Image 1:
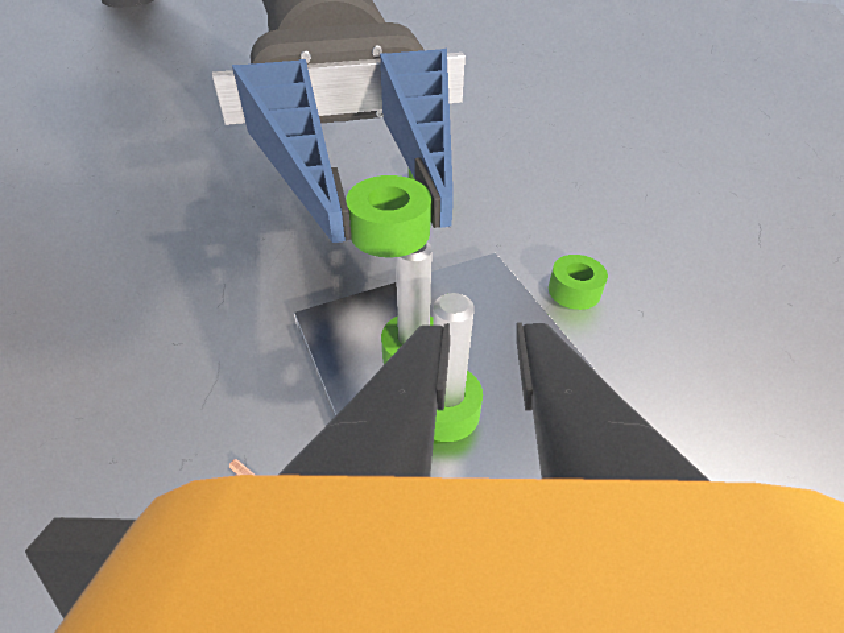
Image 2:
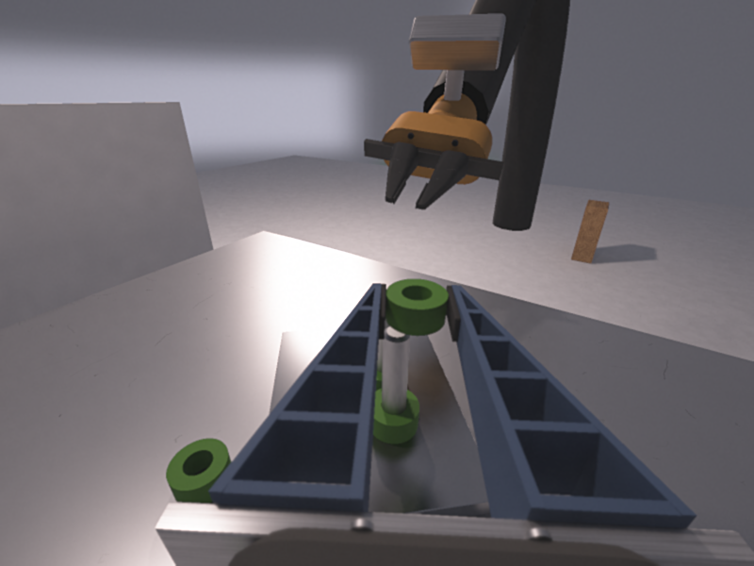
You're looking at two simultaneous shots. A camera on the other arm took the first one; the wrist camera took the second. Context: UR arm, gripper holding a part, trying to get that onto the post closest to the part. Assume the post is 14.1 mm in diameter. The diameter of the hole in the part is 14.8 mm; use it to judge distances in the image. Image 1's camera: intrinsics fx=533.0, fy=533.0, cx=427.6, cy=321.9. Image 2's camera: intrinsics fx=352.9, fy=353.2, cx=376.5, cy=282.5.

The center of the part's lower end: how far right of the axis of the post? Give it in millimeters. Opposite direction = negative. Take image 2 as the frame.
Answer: +9.0
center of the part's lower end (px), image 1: (390, 232)
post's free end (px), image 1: (413, 245)
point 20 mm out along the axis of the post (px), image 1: (413, 201)
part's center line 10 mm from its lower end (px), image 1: (389, 209)
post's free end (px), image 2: (396, 331)
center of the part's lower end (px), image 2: (415, 318)
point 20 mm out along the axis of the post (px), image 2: (397, 297)
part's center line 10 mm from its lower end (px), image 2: (416, 301)
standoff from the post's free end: 7.8 mm
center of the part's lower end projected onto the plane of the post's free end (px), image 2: (414, 331)
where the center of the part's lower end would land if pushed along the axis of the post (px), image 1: (390, 248)
